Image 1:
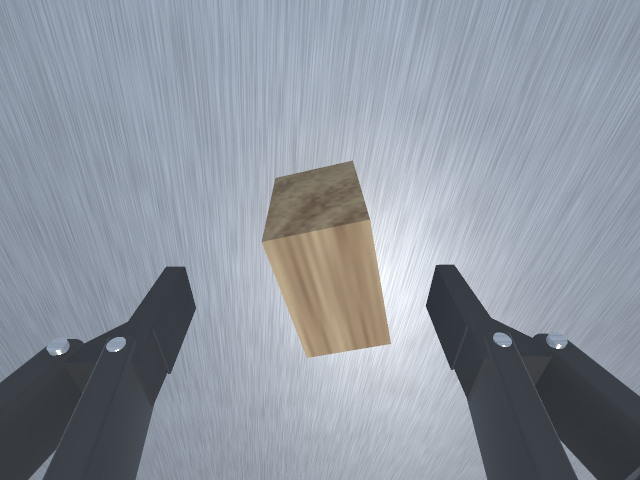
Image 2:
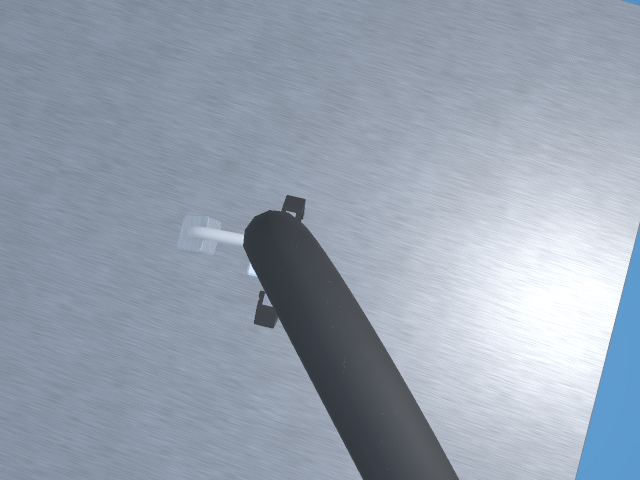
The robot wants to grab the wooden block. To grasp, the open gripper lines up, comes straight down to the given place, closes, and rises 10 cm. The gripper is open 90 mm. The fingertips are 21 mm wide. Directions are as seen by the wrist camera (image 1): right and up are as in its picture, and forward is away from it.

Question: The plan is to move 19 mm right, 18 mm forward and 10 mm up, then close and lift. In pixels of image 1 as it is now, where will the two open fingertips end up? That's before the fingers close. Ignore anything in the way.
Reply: (250, 258) and (460, 256)

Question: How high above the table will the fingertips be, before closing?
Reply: 32 mm

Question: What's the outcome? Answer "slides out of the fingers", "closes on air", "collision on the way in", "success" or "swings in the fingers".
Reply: success
